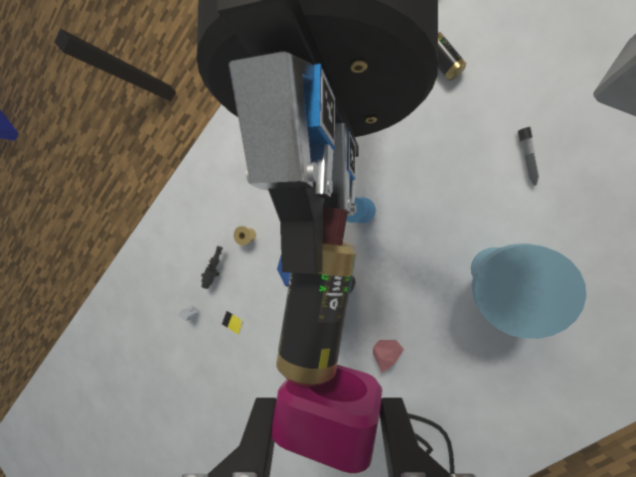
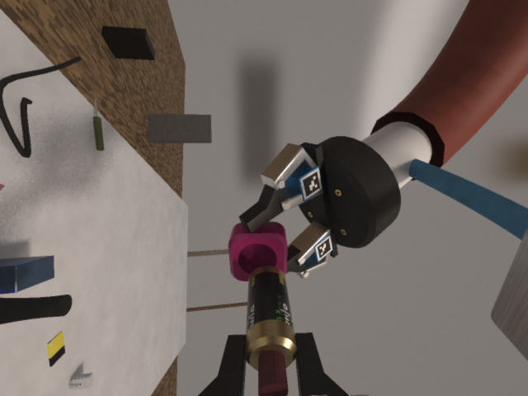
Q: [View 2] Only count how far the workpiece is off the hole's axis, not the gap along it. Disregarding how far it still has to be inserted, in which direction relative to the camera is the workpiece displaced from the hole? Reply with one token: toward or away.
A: away
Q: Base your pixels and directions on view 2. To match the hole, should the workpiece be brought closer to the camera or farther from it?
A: Closer
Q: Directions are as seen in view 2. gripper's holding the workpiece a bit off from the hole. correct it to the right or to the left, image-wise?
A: to the left
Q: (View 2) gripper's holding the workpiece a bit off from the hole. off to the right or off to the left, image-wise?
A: to the right
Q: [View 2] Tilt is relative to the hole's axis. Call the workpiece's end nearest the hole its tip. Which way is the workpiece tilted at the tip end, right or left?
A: Left
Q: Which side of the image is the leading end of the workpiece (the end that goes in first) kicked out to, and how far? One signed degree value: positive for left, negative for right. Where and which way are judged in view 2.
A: 2°
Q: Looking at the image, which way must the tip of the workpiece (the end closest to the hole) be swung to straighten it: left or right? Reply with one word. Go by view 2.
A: right
